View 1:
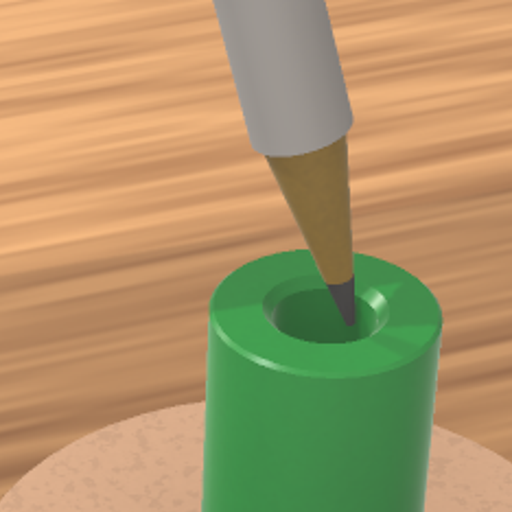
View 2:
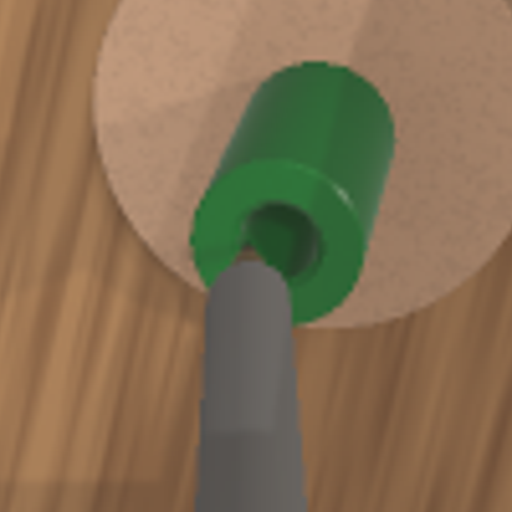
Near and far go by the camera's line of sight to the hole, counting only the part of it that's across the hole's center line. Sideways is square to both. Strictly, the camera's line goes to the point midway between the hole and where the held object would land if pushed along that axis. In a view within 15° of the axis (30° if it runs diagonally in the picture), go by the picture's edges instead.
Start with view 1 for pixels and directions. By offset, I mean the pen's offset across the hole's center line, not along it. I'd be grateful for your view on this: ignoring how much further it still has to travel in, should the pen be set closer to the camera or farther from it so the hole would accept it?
farther
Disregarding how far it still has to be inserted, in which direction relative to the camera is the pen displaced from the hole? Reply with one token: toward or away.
toward
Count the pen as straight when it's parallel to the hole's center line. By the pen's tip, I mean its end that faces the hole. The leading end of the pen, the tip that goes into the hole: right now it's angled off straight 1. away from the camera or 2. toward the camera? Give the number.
2
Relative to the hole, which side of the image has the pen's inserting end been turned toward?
Right
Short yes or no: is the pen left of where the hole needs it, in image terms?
No
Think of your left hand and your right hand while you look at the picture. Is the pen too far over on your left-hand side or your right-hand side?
It's too far over on the right-hand side.
